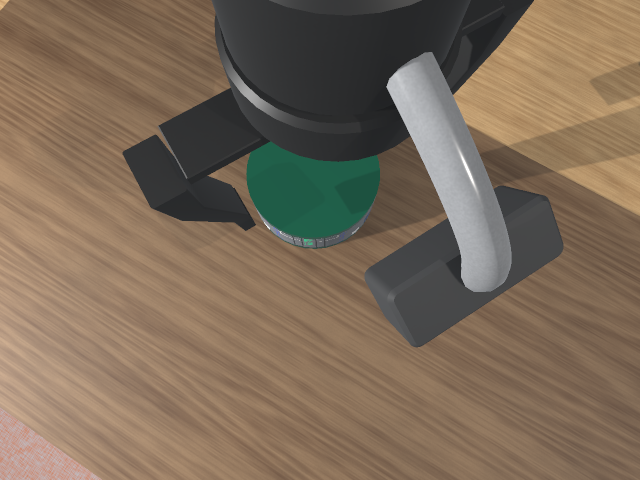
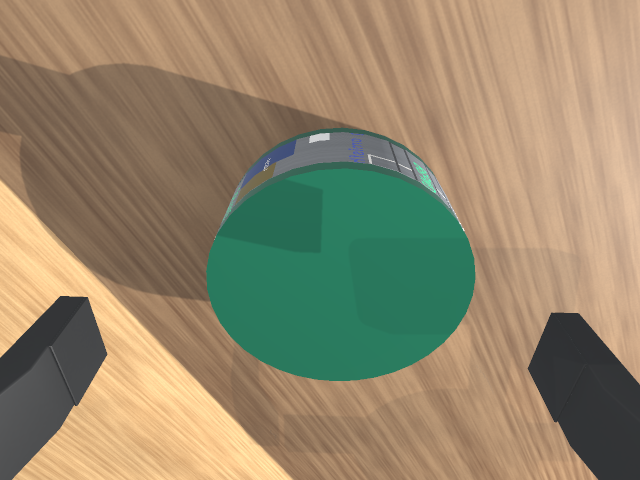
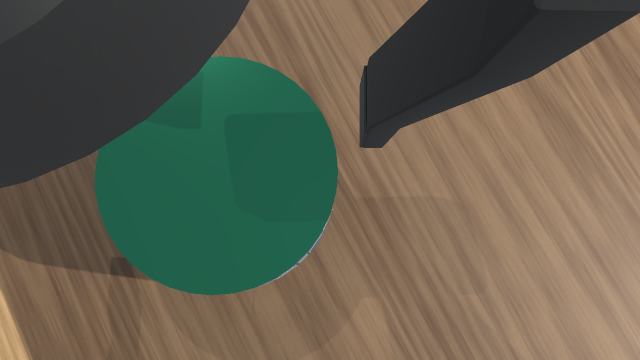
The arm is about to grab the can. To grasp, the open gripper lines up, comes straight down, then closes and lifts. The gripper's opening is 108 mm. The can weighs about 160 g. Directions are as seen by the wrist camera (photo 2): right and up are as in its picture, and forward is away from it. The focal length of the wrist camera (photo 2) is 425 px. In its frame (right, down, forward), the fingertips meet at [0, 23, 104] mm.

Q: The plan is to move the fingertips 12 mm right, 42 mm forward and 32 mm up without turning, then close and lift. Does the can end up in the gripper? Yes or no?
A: Yes
